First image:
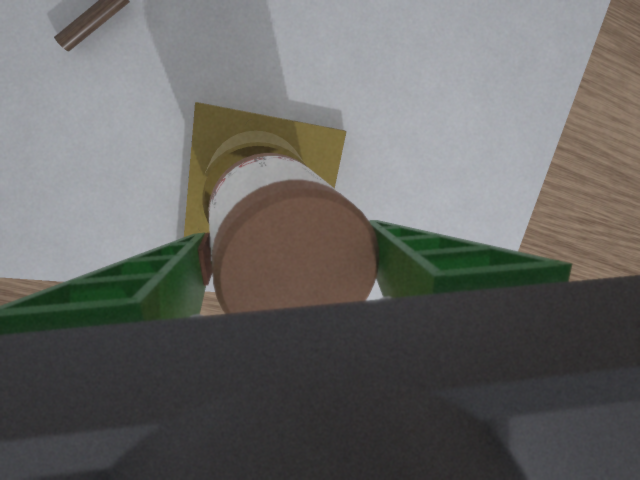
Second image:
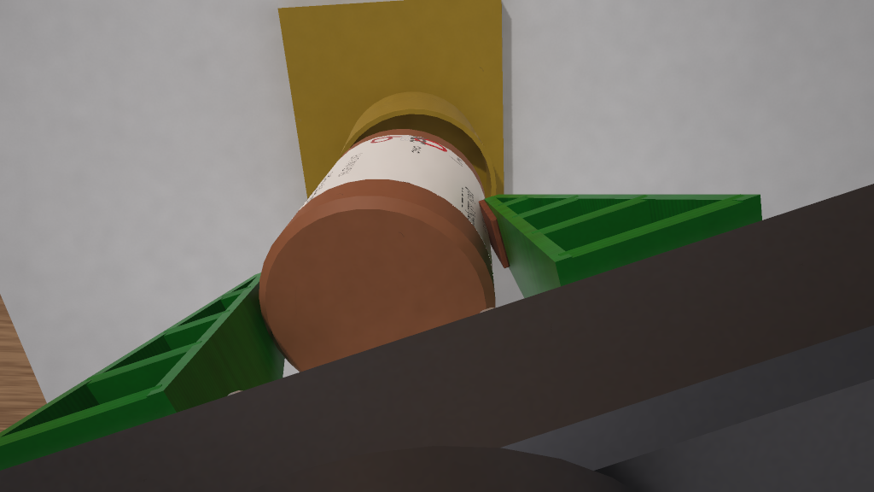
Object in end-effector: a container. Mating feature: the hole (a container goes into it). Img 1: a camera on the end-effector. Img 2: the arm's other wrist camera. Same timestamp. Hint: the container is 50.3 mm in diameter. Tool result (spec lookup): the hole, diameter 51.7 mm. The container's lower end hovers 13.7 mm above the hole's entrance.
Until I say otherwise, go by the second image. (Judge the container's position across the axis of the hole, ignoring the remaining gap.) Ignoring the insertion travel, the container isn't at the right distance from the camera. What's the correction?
Bring it closer to the camera.
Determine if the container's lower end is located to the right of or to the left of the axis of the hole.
Left
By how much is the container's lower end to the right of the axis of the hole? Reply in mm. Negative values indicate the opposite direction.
-3.2
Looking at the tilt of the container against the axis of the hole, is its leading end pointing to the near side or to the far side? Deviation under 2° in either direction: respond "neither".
neither
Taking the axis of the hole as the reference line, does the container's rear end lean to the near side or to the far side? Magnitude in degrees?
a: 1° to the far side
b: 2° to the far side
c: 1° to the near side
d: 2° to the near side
b
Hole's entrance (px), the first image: (260, 201)
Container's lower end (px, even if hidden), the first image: (268, 210)
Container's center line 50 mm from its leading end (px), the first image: (292, 255)
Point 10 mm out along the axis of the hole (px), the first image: (260, 208)
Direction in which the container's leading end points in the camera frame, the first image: [-0.28, -0.35, 0.89]
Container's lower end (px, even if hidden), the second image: (405, 207)
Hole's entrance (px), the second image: (415, 192)
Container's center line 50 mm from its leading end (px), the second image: (384, 281)
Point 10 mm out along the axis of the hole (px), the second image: (415, 201)
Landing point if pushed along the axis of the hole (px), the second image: (405, 194)
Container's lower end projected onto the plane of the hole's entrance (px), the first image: (267, 201)
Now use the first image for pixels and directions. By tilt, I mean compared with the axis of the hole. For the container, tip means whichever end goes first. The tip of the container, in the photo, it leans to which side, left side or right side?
left
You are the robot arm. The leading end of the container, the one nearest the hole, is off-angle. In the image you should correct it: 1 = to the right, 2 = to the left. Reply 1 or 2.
1
